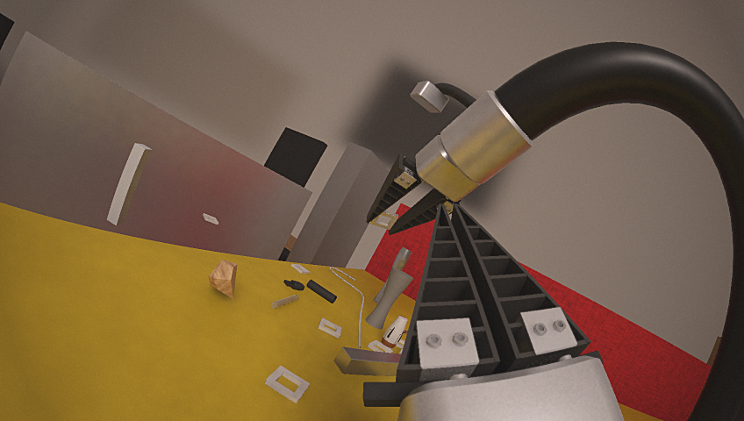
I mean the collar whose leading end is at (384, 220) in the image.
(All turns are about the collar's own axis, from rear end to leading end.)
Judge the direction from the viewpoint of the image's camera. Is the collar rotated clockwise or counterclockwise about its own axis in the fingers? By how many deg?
Counterclockwise, 15 degrees

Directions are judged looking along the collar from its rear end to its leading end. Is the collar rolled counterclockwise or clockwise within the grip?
Clockwise
